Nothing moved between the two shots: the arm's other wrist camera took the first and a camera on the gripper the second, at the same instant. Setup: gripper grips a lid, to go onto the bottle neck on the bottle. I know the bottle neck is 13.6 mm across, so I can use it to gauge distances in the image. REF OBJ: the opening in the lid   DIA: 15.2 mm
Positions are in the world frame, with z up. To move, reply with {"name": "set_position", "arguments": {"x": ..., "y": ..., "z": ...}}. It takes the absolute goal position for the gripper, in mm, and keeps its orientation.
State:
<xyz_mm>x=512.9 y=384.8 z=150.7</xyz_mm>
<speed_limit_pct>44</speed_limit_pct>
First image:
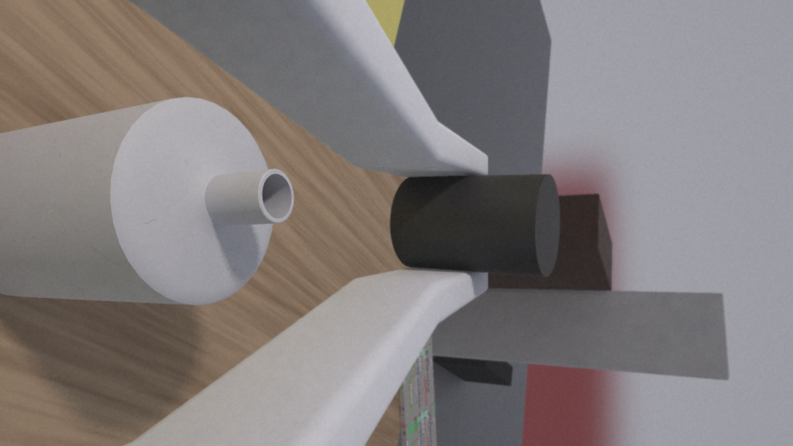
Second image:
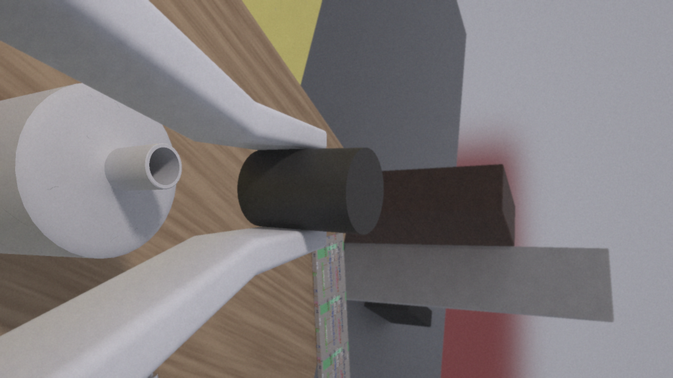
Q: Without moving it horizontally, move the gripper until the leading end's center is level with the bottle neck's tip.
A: {"name": "set_position", "arguments": {"x": 512.9, "y": 384.8, "z": 110.3}}
